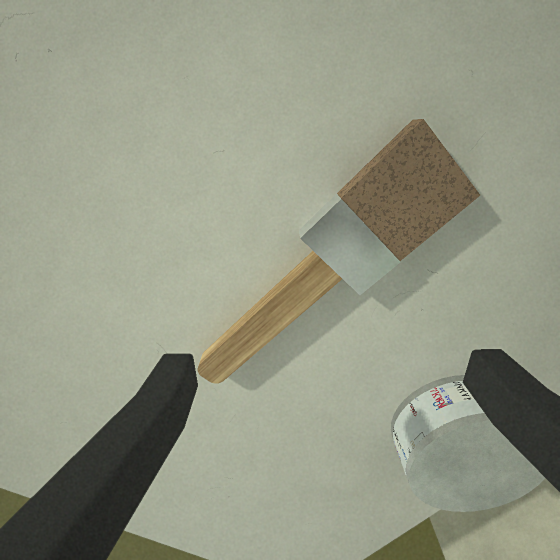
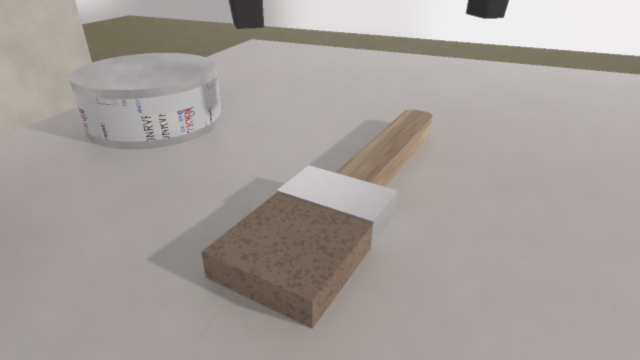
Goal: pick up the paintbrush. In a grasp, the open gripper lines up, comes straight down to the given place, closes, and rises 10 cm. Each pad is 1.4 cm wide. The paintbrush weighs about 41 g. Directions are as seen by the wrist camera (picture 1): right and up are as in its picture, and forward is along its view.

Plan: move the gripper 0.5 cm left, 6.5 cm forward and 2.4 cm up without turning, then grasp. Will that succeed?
Yes

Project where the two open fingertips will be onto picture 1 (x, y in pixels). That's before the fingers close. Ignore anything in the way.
[218, 291] and [385, 288]
